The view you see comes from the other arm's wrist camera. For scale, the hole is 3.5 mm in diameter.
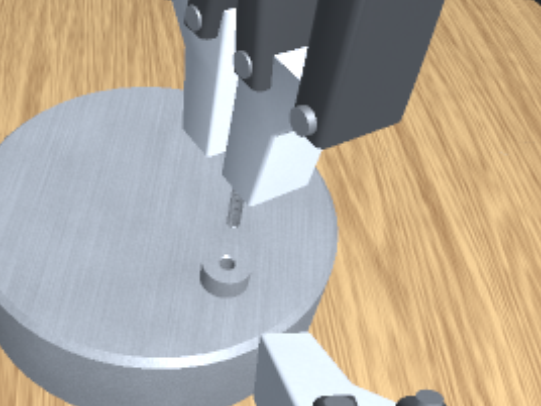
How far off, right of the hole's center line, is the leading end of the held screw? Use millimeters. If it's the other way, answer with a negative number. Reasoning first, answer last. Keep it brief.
Tip at (233, 223), hole at (227, 262)
Gap along the axis ≈ 14.4 mm
Pushed straight in, it lands at (224, 264)
Its miss has a component of 2.1 px left
Scale that way ≈ 4.29 px/mm
Offset = 2.1 / 4.29 = 0.5 mm
Answer: -0.5
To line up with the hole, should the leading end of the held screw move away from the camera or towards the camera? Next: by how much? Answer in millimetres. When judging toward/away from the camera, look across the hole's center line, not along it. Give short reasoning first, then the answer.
Tip at (233, 223), hole at (227, 262)
Gap along the axis ≈ 14.4 mm
Pushed straight in, it lands at (224, 264)
Its miss has a component of 2.1 px towards the camera
Scale that way ≈ 3.35 px/mm
Offset = 2.1 / 3.35 = 0.6 mm
Answer: Away, 0.6 mm
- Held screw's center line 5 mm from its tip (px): (235, 208)
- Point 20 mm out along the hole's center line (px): (239, 204)
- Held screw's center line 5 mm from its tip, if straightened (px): (236, 208)
